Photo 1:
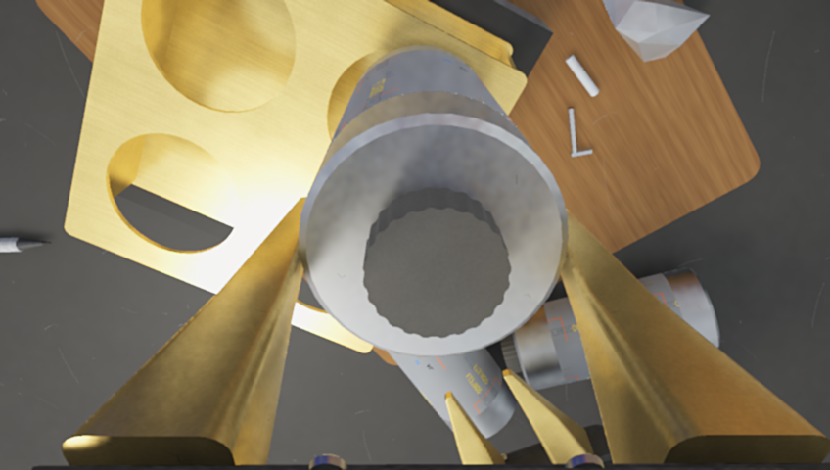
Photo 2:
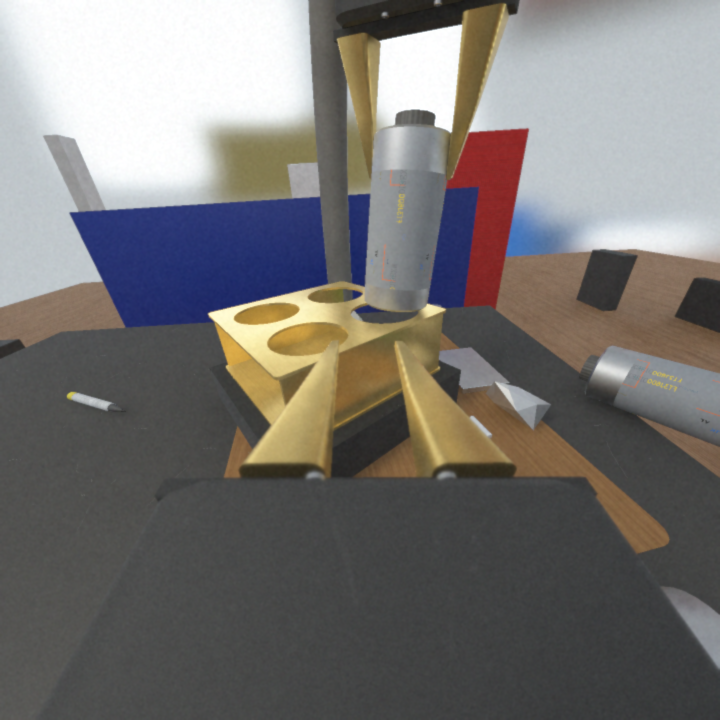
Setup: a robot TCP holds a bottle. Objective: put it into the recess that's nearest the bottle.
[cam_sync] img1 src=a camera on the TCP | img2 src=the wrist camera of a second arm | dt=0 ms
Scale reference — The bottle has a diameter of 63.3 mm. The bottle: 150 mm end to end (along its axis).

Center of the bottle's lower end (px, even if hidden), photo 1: (419, 117)
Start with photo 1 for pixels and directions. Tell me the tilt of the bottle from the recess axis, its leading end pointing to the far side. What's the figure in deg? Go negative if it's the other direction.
6
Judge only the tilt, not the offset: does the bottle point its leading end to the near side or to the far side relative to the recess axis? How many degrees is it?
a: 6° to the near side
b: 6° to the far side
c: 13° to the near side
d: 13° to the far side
b
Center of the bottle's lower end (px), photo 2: (395, 303)
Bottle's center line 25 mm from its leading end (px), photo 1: (420, 130)
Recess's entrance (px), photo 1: (399, 123)
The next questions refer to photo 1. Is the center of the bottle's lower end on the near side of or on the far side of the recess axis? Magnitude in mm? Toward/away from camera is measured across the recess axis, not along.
7.6 mm to the near side
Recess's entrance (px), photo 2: (384, 310)
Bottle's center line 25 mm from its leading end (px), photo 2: (397, 278)
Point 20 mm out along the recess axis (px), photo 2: (384, 291)
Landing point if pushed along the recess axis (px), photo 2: (395, 310)
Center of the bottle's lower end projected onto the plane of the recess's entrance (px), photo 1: (420, 112)
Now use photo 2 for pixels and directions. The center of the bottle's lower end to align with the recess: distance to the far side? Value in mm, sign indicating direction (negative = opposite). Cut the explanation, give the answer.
-1.9
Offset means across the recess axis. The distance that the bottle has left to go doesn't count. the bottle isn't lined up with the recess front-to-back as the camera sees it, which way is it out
back, away from the camera
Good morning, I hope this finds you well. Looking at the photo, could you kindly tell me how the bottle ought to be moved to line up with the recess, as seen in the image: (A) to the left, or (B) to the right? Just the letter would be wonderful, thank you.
A
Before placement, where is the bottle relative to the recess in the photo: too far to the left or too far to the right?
It's too far to the right.
